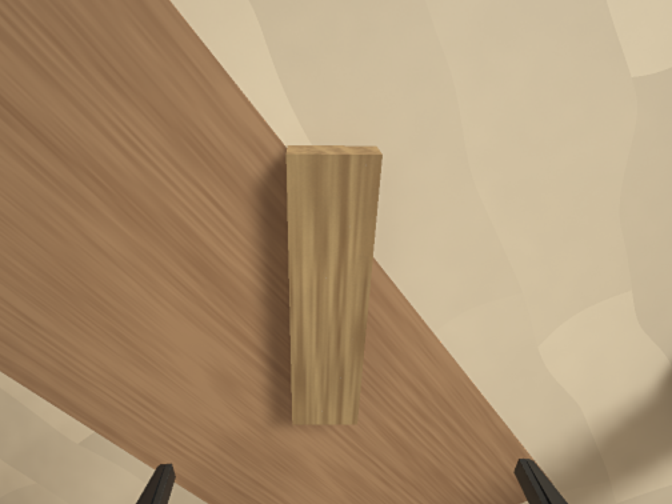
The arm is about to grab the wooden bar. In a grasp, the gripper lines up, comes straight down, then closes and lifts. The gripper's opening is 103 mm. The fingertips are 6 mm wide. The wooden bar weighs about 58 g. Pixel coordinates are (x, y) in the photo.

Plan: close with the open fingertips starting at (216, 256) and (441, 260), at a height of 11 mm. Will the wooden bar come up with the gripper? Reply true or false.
true
